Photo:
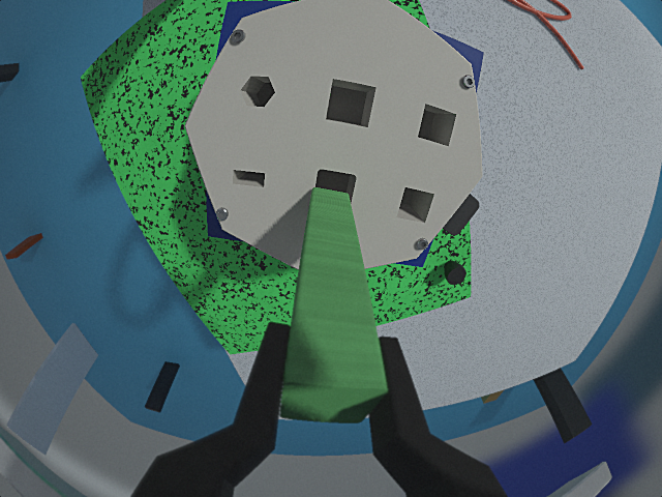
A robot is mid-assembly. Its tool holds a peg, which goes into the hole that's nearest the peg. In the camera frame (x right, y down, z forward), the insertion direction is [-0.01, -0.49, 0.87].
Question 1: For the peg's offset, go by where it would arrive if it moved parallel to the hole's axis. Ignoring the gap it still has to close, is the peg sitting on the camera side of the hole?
No
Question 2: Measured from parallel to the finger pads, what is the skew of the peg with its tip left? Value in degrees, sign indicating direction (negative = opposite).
1
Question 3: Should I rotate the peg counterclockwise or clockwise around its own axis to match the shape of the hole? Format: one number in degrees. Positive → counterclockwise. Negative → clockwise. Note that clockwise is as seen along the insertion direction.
2
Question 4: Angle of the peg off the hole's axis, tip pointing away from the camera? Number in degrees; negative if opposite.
-2
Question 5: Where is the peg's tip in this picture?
[327, 207]
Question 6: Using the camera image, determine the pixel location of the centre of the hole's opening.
[334, 190]
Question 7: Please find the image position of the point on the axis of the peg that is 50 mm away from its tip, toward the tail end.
[327, 266]
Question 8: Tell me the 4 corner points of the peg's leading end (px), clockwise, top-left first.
[312, 186], [349, 193], [341, 226], [306, 220]
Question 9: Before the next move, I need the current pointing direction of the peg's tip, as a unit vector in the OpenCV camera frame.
[-0.01, -0.52, 0.85]
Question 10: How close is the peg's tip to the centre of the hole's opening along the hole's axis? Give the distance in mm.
1.6 mm
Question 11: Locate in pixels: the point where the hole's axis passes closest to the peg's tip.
[334, 191]
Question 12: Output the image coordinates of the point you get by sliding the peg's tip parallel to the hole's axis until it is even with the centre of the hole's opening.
[327, 206]
